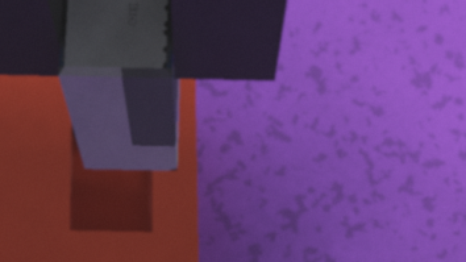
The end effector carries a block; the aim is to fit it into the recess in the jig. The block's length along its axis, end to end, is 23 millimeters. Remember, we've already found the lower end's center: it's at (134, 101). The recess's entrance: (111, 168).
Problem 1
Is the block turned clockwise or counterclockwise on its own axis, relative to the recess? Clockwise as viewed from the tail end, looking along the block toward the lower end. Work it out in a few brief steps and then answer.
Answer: Across its lower end, its midline runs from (94, 100) to (174, 102)
Matched to the recess, that would run from (94, 102) to (174, 100)
So it's rolled about 2° clockwise
Answer: clockwise
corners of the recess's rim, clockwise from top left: (70, 105), (152, 108), (152, 232), (69, 230)
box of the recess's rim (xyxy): [69, 105, 152, 232]
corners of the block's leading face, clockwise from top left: (97, 37), (176, 38), (172, 167), (91, 165)
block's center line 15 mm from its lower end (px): (124, 33)
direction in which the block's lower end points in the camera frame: [0.00, 0.19, 0.98]
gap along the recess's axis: 20.2 mm
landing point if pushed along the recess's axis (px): (128, 169)
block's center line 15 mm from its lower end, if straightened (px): (139, 34)
